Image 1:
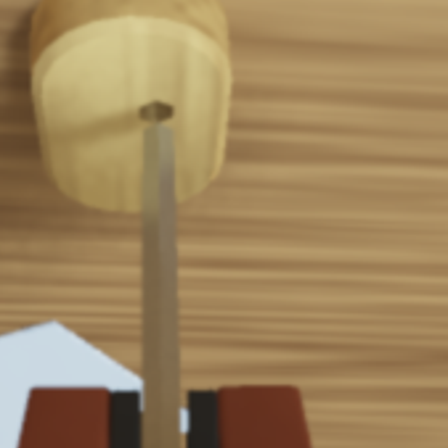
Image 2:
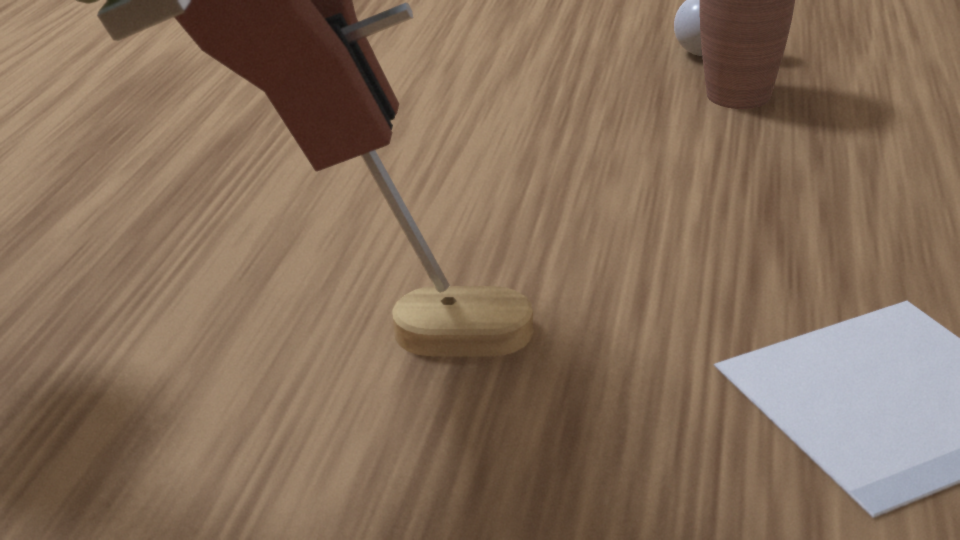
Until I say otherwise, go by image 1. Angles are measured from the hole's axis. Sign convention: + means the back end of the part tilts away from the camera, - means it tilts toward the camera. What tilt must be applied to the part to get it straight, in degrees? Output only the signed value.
+22
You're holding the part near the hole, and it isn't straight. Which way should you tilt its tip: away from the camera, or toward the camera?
toward
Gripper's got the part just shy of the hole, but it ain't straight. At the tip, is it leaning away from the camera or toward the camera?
Away
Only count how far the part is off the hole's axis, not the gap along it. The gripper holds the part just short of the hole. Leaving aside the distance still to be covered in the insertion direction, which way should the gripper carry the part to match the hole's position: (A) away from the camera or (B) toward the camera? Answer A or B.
A
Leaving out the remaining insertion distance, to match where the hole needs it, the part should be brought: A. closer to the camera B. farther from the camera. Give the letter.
B
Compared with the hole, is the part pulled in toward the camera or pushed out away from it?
Pulled in
